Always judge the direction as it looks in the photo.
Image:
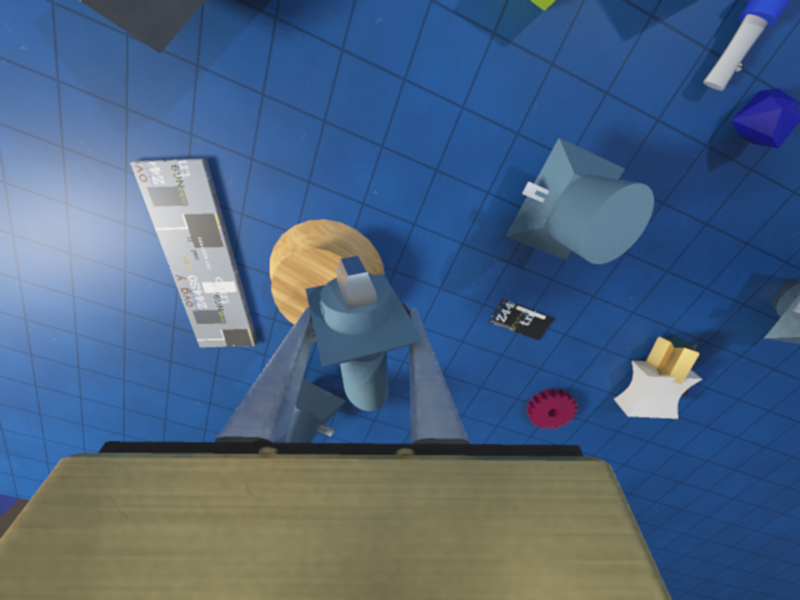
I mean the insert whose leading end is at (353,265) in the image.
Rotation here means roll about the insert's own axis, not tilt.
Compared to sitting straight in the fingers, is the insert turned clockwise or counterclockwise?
counterclockwise
